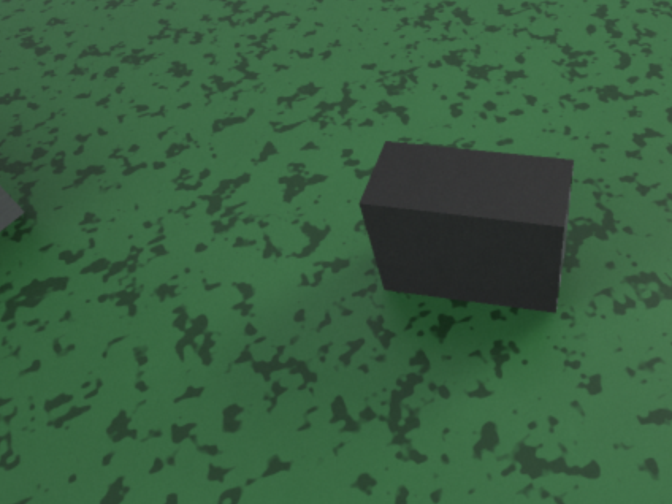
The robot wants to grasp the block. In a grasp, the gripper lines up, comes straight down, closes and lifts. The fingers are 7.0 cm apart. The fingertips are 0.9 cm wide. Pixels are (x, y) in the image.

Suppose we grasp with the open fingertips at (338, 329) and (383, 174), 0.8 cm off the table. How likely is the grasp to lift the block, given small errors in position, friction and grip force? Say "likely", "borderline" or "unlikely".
borderline
